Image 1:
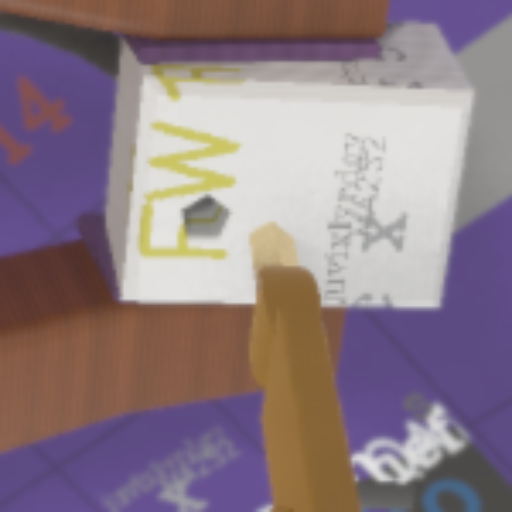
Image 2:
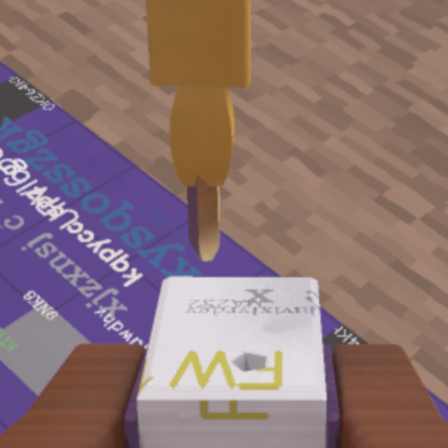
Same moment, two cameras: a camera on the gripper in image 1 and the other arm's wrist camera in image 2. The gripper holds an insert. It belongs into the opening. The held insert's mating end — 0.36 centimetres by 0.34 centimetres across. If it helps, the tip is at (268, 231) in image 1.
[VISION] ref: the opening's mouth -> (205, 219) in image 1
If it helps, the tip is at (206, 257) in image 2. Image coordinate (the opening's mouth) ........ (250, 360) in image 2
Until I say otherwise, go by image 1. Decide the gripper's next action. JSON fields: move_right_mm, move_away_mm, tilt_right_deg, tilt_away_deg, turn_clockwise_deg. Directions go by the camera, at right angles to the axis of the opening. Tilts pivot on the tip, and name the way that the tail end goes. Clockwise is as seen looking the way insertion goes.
{"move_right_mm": -4.5, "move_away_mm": 3.4, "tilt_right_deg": 4, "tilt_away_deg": 1, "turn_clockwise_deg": -1}
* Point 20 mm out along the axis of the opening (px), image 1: (240, 338)
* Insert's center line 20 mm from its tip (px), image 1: (290, 359)
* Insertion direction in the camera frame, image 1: [-0.22, -0.43, 0.87]
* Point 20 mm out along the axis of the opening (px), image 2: (248, 198)
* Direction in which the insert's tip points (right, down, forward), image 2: [-0.01, 0.88, 0.48]
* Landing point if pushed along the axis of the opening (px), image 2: (208, 347)
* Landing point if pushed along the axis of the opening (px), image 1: (246, 167)

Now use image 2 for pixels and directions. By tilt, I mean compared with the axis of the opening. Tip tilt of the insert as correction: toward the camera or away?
As correction, the tip should be tilted 4.4° toward the camera.
